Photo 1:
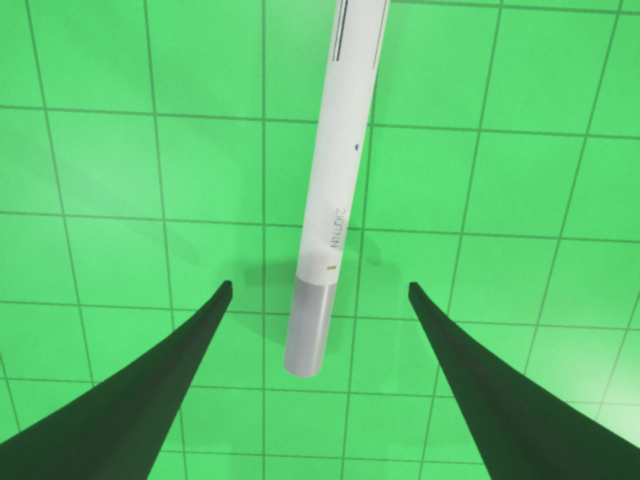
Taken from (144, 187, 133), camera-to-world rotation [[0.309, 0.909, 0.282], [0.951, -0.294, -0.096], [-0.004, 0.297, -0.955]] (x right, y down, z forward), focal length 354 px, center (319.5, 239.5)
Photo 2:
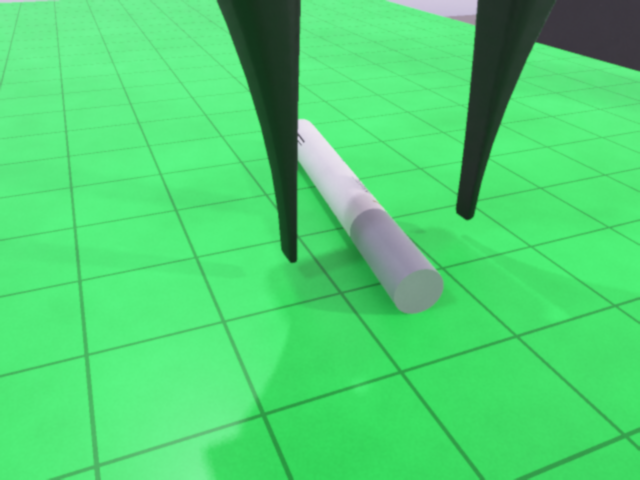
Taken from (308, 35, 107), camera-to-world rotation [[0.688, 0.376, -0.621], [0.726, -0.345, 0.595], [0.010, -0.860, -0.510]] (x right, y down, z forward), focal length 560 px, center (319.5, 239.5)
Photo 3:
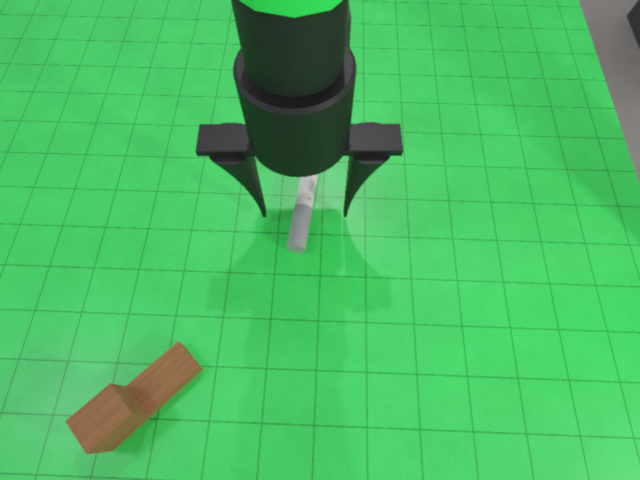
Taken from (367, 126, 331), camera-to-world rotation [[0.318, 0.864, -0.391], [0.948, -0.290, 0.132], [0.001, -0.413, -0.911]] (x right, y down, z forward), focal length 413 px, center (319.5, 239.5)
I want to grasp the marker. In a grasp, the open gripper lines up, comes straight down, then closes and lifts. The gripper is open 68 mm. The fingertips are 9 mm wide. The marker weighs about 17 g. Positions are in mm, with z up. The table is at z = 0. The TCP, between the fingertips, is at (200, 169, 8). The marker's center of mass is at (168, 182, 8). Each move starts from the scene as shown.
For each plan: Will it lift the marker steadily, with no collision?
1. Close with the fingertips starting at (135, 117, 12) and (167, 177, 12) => No.
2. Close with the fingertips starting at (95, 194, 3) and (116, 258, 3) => No.
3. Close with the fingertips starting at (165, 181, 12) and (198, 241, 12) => No.
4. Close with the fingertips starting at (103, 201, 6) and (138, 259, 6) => Yes.
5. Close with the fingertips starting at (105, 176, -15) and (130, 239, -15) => No.
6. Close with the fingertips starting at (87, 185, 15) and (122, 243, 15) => No.
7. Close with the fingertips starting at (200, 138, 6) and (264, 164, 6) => No.
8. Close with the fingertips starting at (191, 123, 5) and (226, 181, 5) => Yes.
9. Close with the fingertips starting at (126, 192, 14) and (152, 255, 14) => No.
